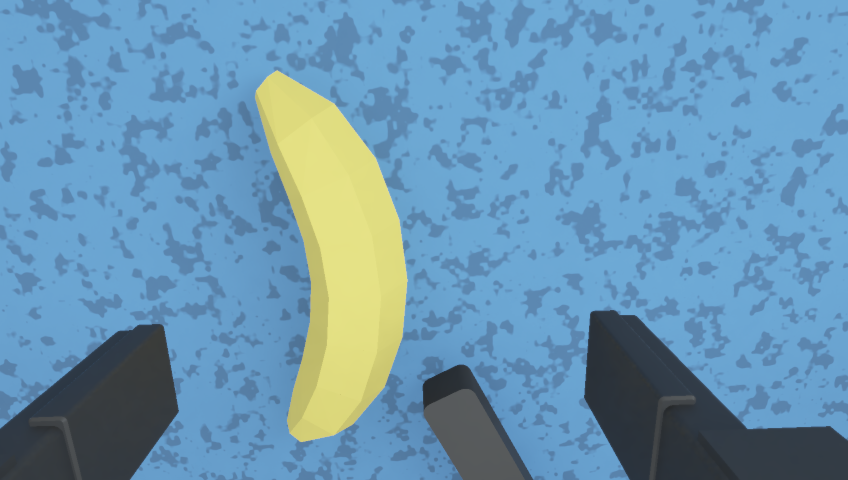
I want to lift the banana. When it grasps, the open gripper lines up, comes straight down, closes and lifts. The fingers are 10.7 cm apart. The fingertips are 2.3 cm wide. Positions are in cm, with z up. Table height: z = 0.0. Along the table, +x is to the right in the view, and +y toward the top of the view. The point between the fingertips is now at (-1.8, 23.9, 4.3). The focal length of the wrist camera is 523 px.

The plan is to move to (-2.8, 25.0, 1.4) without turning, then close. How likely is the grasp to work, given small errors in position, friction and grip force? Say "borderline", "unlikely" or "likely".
borderline

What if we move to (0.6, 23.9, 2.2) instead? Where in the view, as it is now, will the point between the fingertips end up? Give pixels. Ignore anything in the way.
(466, 325)

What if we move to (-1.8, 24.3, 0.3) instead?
(387, 290)
